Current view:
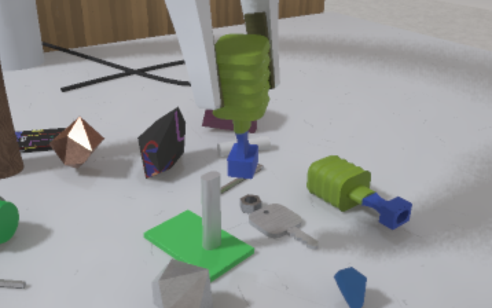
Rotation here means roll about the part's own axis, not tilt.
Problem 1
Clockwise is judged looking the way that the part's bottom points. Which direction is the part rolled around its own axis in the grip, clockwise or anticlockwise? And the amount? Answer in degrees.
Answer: 31.4° anticlockwise
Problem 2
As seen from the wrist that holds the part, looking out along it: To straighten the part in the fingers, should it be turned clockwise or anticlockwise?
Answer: Clockwise
